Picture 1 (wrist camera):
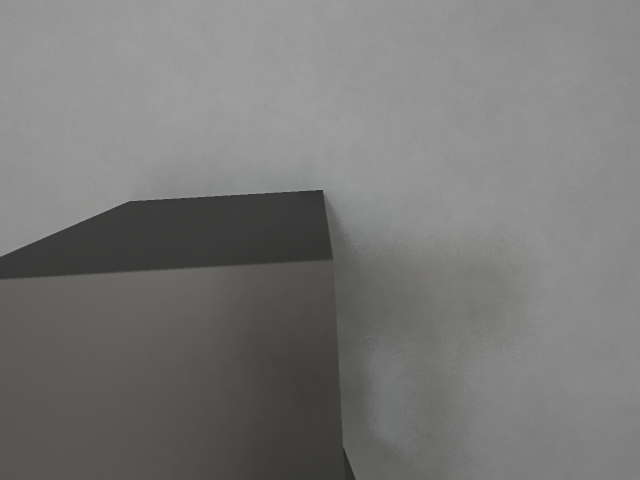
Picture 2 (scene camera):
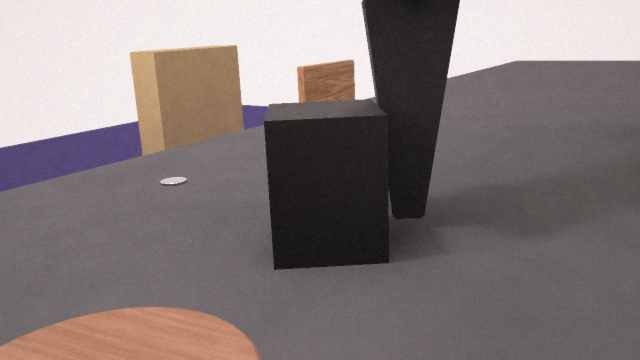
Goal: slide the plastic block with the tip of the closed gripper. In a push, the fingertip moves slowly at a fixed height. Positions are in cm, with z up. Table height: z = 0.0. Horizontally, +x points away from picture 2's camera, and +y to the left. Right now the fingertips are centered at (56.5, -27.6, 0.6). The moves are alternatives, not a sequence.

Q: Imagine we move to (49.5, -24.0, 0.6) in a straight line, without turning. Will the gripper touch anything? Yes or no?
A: Yes

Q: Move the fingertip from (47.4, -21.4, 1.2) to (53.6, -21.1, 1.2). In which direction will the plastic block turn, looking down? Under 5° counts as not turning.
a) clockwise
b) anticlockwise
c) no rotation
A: a

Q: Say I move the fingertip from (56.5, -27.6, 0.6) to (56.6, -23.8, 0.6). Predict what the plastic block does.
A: It slides, and turns counterclockwise by about 30° (seen from above).

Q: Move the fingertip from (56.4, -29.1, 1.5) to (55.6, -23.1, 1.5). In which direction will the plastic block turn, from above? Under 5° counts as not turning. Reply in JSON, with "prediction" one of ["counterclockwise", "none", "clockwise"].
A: {"prediction": "counterclockwise"}

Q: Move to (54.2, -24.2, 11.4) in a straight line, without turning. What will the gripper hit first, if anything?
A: The plastic block

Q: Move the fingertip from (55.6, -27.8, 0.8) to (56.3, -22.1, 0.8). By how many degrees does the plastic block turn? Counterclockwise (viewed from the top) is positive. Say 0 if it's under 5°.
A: 28

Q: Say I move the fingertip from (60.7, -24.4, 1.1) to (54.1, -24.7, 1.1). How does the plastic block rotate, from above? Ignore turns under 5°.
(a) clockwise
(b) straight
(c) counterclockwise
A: a

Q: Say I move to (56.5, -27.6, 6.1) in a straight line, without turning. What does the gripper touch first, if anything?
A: Nothing

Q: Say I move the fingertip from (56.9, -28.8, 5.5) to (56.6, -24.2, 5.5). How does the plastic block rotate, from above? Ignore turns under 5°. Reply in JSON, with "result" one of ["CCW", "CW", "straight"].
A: {"result": "CCW"}

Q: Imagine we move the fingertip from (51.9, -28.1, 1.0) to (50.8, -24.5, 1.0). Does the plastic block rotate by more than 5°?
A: Yes

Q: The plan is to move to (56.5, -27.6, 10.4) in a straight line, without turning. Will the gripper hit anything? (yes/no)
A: no

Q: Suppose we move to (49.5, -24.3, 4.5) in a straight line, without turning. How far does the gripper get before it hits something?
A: About 0.4 cm
